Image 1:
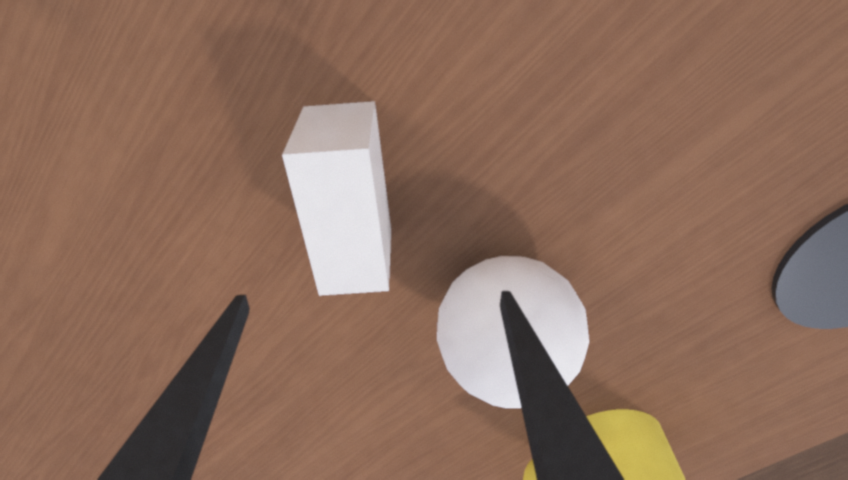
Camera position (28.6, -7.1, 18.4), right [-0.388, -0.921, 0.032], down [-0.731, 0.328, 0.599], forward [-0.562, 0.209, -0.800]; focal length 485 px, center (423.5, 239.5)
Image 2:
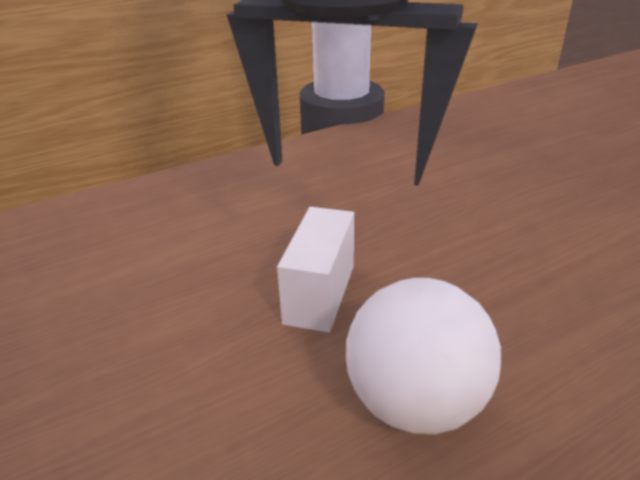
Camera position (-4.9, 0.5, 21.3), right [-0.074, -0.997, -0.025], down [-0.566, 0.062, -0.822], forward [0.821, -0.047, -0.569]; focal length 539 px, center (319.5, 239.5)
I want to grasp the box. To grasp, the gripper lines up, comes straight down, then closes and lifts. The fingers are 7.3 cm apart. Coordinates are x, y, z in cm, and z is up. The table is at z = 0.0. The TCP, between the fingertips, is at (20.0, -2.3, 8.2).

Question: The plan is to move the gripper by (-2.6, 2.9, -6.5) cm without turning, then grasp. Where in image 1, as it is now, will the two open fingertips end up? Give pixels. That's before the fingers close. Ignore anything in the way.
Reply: (264, 256) and (431, 254)

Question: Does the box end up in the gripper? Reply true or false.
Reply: true

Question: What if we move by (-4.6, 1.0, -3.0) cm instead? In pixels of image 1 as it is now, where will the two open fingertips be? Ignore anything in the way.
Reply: (314, 332) and (498, 328)

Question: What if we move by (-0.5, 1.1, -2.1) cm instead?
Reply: (244, 276) and (462, 273)
